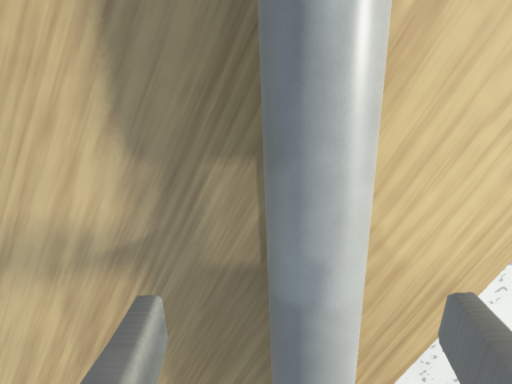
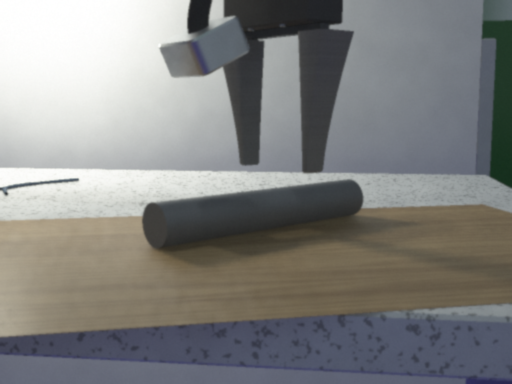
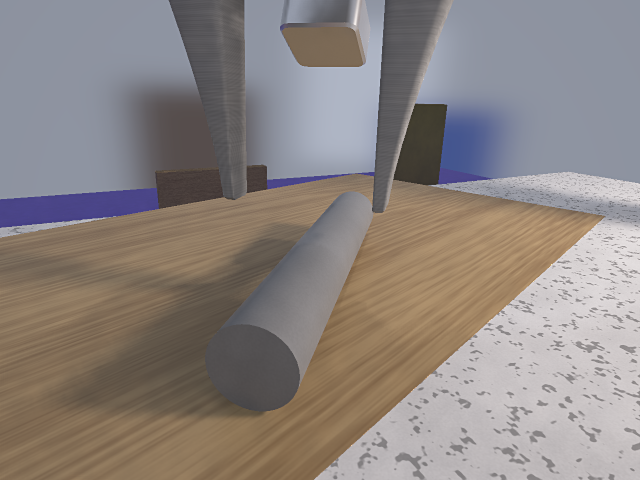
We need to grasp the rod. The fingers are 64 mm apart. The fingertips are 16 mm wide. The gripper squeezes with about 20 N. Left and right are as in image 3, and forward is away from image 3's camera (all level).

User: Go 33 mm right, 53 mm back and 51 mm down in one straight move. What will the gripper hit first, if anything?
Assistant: The rod
